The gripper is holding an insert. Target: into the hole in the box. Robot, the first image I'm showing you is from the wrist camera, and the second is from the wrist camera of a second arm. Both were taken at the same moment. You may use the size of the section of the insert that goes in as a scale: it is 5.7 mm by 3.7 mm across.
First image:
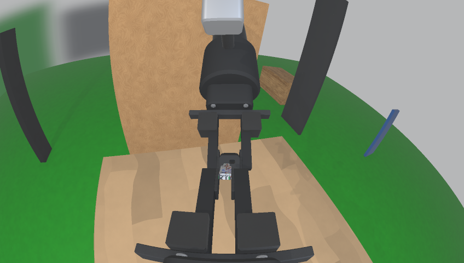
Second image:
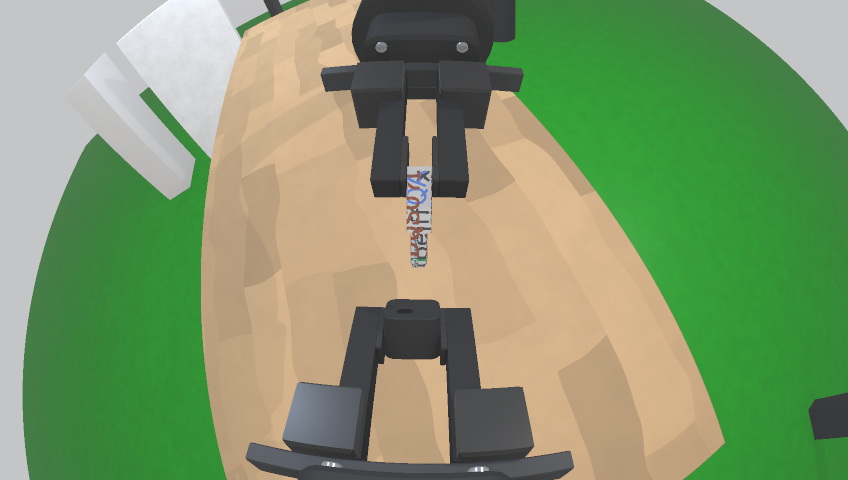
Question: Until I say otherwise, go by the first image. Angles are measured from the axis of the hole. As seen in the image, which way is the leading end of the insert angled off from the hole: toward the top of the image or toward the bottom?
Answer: top

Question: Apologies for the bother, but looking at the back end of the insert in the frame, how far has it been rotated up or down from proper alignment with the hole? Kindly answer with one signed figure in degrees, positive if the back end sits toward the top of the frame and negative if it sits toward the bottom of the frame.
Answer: -3°

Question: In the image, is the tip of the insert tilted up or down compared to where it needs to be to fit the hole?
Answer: up

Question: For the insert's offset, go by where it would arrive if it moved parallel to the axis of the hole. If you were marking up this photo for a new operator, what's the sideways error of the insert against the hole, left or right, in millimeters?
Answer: Left, 5 mm

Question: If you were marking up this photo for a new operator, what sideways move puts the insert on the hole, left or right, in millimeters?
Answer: Right, 5 mm

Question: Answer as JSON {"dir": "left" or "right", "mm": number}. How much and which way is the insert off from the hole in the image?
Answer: {"dir": "left", "mm": 5}
